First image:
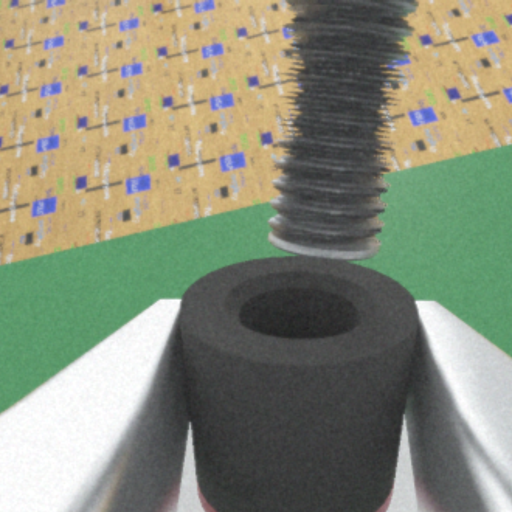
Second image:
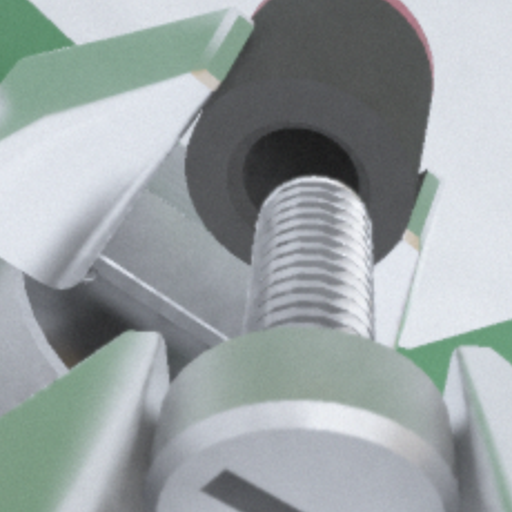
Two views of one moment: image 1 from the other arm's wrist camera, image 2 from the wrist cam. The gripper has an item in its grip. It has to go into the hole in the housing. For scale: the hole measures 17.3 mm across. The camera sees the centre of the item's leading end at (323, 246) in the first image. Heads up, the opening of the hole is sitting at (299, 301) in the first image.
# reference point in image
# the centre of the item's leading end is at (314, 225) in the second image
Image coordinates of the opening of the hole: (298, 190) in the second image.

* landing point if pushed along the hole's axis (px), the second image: (323, 194)

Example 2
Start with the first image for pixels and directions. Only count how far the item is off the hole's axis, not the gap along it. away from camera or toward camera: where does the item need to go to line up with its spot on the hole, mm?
toward camera, 2.1 mm

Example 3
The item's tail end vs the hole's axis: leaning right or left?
right

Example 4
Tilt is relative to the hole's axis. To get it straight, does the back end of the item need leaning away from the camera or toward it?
Toward the camera

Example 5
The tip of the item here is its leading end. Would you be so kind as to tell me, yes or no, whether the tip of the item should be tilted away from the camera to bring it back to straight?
Yes
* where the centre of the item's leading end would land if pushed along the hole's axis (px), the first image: (321, 295)

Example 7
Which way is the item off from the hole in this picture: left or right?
right
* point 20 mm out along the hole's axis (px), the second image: (269, 278)
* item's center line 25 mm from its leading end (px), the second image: (309, 341)
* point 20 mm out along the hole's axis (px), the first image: (303, 155)
